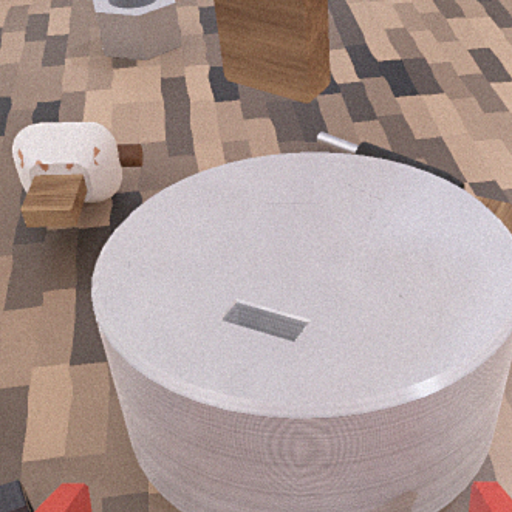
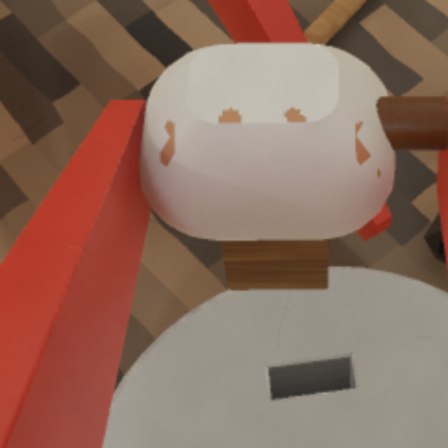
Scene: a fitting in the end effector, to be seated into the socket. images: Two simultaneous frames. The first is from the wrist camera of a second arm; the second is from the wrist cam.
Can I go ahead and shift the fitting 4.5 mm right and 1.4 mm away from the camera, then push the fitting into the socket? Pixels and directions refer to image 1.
Not yet. That move goes the wrong way. Swing the fitting's rear end 2° right and 4° away from the camera, pivoting on its leading end. Twist it 8° counterclockwise, as seen from its rear end. Move the fitting 4.5 mm left and 1.4 mm away from the camera. Then guide it straight in.
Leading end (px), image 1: (277, 83)
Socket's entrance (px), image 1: (264, 319)
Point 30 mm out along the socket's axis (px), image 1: (253, 169)
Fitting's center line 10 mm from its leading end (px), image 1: (270, 9)
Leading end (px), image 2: (279, 274)
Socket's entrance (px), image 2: (311, 376)
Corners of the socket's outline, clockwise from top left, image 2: (267, 366), (351, 355), (356, 387), (271, 398)
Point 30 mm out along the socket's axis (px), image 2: (309, 305)
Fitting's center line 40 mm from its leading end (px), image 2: (264, 100)
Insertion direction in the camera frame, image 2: [0.00, 0.59, 0.81]
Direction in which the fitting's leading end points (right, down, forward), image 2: [0.01, 0.66, 0.75]
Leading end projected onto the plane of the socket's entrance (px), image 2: (287, 385)
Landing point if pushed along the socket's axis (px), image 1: (288, 323)
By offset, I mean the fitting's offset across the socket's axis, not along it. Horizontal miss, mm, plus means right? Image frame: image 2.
-4.5 mm
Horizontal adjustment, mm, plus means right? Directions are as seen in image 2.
4.5 mm
